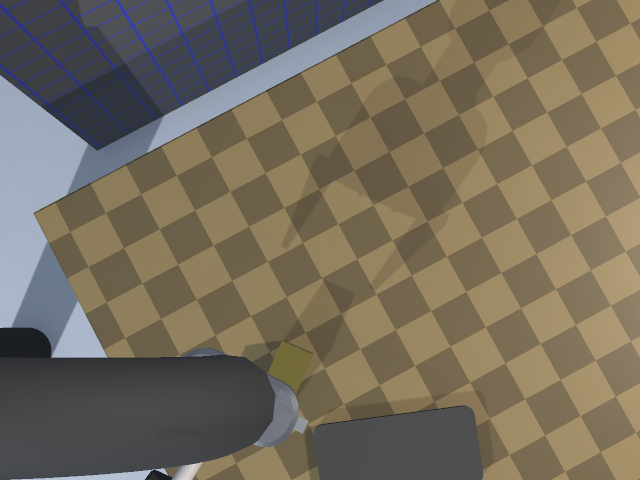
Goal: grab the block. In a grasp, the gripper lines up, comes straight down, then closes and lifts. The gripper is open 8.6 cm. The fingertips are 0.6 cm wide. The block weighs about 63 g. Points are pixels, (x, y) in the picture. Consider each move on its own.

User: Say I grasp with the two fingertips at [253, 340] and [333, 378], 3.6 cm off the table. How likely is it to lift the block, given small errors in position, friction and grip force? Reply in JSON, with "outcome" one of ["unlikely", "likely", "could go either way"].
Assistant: {"outcome": "could go either way"}

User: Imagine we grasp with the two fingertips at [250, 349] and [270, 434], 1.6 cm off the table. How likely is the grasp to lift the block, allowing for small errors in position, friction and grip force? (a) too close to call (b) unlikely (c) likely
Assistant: b

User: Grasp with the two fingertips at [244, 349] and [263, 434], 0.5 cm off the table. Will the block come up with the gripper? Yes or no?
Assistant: No
